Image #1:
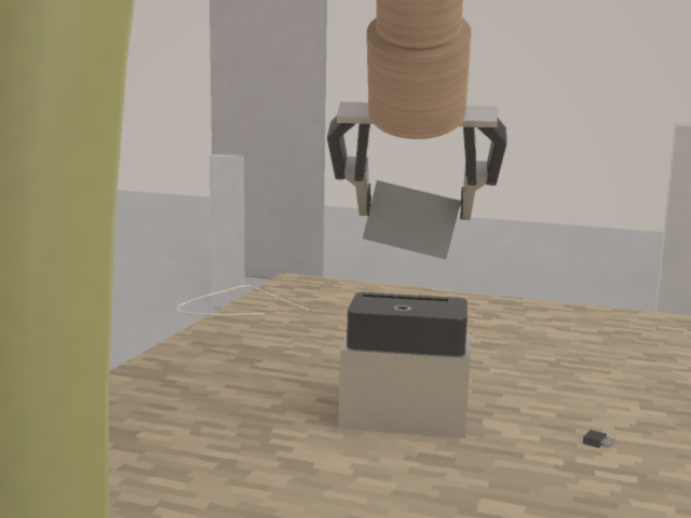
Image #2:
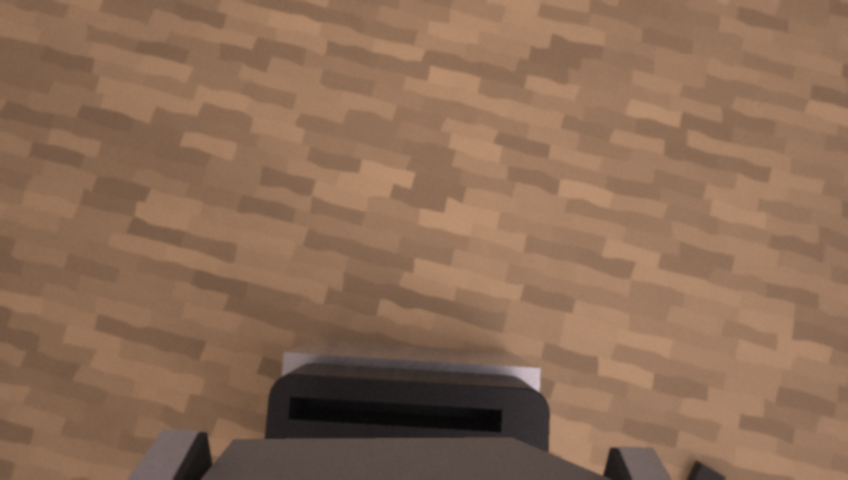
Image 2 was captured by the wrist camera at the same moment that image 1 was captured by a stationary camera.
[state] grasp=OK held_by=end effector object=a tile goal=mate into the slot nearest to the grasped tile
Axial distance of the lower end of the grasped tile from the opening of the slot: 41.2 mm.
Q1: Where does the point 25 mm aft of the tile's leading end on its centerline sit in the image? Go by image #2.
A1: [397, 476]
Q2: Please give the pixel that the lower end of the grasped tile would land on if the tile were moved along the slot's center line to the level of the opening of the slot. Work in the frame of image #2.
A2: [388, 415]
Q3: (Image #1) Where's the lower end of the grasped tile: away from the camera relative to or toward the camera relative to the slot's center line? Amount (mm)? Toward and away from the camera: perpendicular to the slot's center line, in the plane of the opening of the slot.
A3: toward, 0.4 mm
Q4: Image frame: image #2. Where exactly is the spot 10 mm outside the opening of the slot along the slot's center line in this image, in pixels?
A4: [394, 421]
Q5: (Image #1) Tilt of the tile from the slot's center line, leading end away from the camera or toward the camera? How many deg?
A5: toward, 5°
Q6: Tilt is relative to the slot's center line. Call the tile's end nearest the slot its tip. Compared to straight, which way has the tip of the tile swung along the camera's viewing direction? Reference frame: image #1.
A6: Toward the camera
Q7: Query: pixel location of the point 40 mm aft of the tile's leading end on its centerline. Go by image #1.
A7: [416, 200]
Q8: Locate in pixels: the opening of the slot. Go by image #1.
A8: [405, 297]
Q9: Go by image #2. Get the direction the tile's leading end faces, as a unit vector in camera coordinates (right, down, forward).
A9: [-0.22, 0.21, 0.95]
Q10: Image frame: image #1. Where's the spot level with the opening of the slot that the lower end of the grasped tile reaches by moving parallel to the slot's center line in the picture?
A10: [402, 297]
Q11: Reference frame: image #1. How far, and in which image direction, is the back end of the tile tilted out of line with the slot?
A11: 12° to the right
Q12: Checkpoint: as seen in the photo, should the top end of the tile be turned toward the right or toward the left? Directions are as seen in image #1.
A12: left
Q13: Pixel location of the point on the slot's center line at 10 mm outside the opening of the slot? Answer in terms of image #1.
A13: [405, 286]
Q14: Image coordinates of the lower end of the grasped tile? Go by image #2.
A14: [379, 452]
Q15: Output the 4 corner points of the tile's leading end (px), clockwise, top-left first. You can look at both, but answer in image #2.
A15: [233, 438], [511, 437], [511, 465], [230, 470]
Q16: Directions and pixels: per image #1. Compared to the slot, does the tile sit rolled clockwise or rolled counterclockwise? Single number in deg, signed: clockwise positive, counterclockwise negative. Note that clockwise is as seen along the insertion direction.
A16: -1
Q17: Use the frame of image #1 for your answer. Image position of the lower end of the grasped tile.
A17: [404, 248]
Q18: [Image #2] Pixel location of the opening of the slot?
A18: [395, 414]
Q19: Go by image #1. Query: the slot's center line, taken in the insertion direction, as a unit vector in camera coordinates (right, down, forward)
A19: [-0.02, 0.97, 0.23]
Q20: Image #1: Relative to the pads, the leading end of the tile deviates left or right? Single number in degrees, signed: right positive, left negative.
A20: -12
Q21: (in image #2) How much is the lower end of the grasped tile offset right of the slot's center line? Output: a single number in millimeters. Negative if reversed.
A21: -2.2
